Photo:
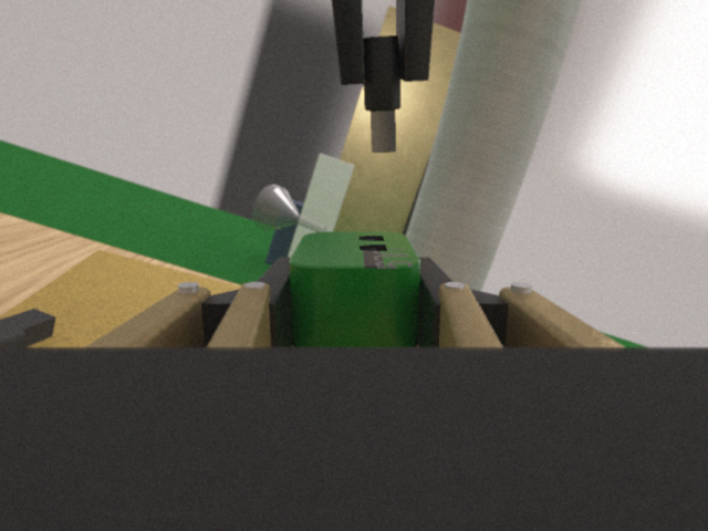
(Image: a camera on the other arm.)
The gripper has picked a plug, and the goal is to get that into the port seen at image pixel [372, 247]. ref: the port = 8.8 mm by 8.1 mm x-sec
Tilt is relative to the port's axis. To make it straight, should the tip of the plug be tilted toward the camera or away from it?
The tip should be tilted 7° toward the camera.
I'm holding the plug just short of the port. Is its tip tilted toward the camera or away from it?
Away from the camera.
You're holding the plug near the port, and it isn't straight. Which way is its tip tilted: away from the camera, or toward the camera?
away
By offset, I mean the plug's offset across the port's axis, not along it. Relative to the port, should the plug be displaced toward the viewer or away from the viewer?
Toward the viewer
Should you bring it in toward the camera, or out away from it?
In toward the camera
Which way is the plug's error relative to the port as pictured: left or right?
Right
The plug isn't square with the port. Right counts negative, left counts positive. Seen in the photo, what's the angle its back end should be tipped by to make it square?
-2°
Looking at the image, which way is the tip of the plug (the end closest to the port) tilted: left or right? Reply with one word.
right
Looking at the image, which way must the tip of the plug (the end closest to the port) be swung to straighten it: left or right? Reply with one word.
left
